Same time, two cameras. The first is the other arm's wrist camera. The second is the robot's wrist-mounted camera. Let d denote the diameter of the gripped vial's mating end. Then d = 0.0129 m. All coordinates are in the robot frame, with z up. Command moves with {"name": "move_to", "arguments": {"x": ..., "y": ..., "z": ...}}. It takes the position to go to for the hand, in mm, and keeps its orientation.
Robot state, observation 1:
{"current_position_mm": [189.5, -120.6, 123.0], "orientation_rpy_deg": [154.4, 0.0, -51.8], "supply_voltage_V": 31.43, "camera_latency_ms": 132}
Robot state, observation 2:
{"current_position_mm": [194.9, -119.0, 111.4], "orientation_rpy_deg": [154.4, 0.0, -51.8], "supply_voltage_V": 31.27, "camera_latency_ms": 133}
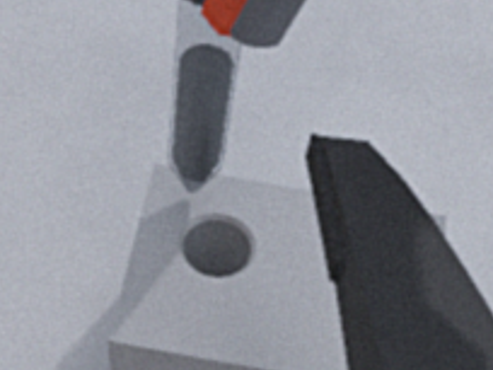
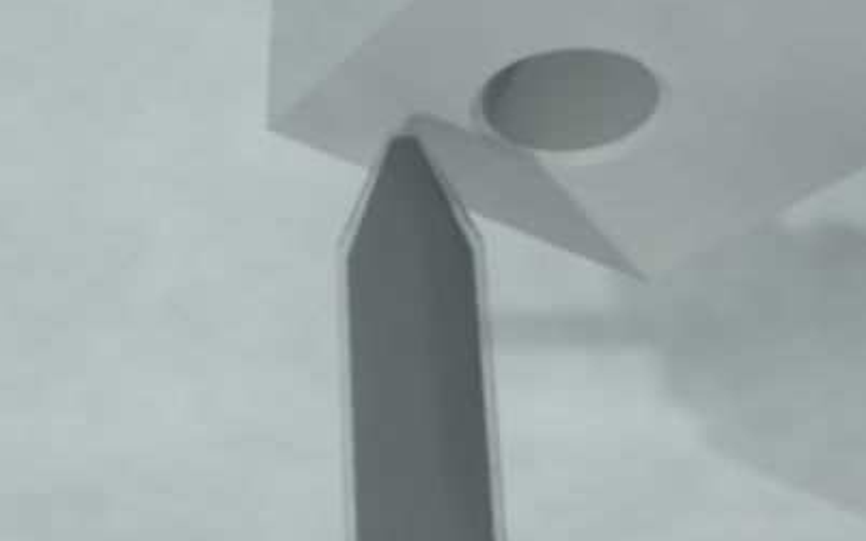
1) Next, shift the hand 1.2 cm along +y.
{"name": "move_to", "arguments": {"x": 194.9, "y": -107.0, "z": 111.4}}
